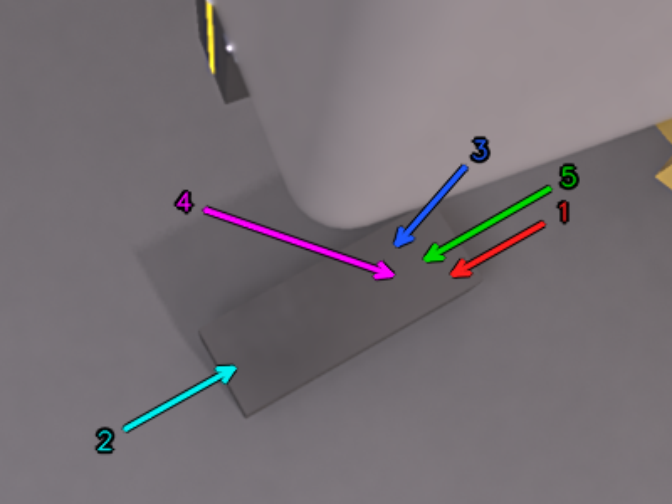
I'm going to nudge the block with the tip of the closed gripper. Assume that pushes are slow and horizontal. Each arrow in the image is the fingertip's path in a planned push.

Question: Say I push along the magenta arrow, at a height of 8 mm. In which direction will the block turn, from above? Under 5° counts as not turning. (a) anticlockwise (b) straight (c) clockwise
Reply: c
